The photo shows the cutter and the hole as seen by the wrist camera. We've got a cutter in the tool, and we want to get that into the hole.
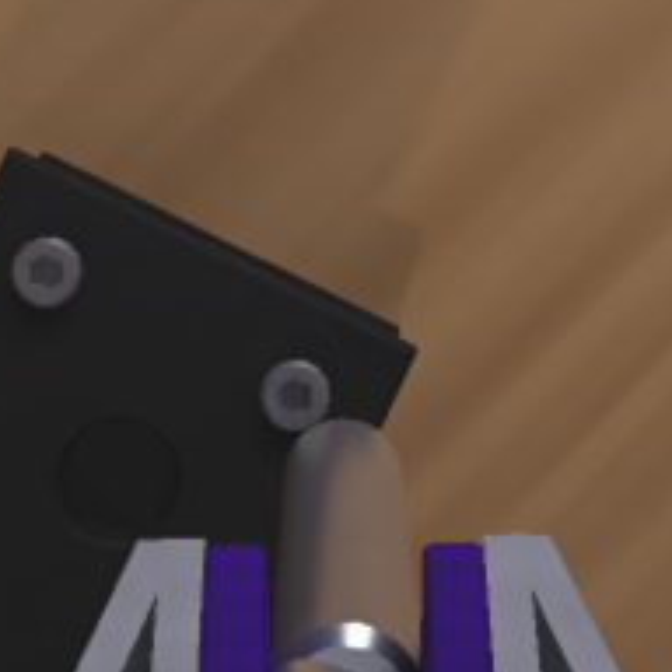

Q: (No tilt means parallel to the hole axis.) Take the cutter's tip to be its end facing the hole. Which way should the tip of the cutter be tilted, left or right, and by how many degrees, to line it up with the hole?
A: Left, 2 degrees
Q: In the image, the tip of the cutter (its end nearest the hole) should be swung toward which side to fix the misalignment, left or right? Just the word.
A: left
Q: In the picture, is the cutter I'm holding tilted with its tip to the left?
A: No
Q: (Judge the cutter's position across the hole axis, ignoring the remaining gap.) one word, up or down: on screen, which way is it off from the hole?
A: up
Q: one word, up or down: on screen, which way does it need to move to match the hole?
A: down
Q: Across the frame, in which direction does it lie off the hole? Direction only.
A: right
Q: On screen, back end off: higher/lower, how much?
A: Lower, 9°
